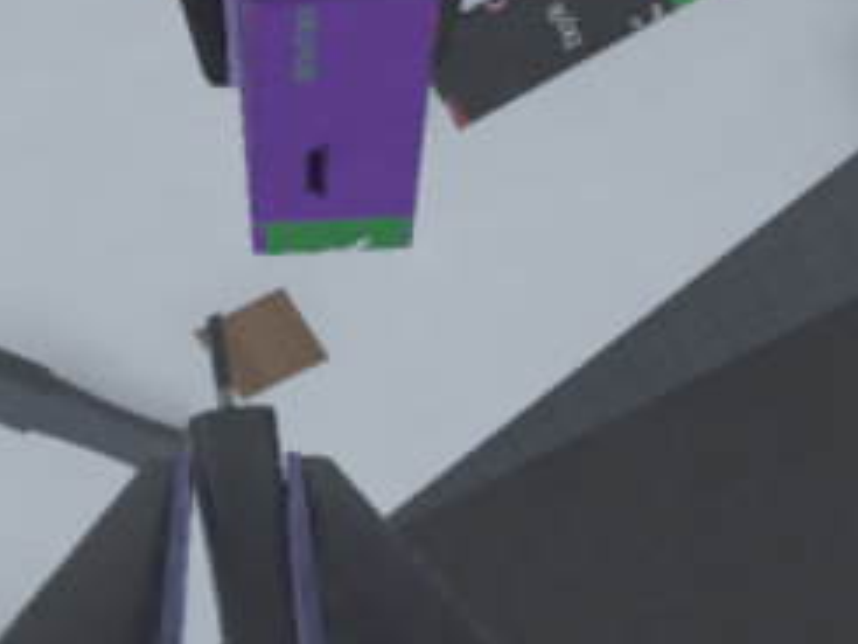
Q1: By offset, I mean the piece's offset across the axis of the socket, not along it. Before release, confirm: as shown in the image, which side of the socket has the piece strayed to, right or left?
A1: Left
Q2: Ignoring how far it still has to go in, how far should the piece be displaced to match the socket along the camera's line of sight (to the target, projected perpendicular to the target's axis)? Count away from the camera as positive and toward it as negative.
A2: -6 mm
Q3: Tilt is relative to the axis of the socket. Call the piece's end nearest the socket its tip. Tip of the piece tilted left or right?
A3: Left
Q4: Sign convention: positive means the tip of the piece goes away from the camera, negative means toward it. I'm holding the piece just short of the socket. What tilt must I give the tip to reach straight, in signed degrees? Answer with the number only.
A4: 8
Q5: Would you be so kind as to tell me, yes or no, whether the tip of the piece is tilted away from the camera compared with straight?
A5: No
